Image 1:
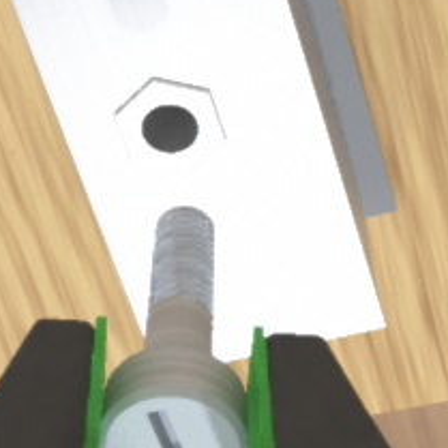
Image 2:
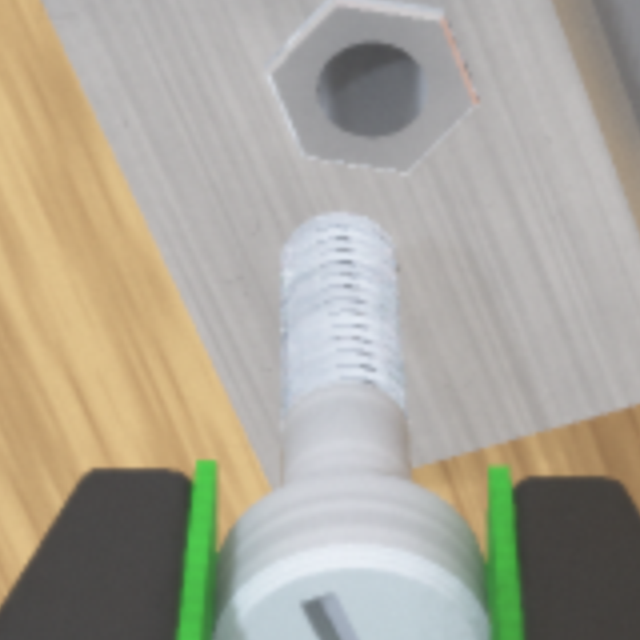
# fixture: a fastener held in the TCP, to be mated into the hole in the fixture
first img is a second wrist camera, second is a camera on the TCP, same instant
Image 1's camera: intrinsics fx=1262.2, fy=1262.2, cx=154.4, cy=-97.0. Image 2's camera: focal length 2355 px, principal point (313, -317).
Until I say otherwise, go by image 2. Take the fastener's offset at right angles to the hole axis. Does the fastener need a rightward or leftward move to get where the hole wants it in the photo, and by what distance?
Rightward, 2.5 mm

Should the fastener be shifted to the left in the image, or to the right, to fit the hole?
It should be shifted to the right.

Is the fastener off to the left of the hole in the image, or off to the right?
It's off to the left.

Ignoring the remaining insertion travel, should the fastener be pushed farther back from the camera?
Yes.

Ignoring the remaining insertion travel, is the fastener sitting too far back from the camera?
No.

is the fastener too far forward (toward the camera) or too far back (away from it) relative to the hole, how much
too far forward, 0.7 mm
